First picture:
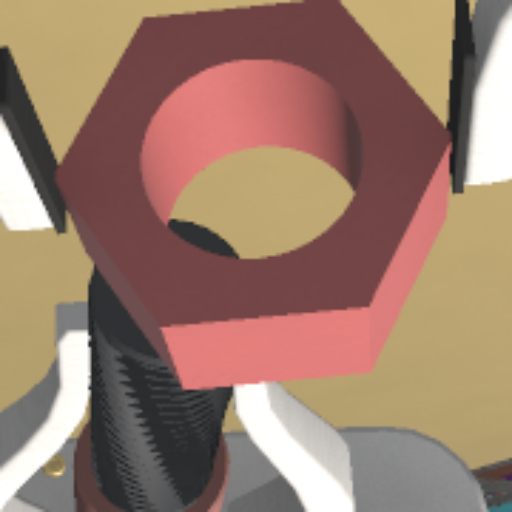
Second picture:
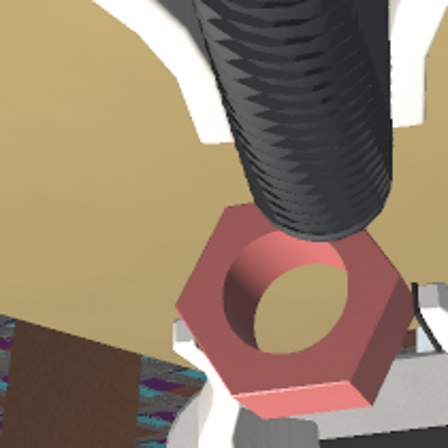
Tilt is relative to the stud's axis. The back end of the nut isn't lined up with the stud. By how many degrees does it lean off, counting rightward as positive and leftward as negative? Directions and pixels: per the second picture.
+10°

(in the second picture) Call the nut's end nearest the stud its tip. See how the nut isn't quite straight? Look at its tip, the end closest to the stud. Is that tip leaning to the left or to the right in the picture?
Left

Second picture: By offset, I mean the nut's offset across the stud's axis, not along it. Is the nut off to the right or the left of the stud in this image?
The left

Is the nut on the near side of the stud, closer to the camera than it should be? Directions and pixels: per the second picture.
Yes

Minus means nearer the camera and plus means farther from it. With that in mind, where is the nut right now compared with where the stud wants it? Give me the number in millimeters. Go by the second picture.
-5 mm
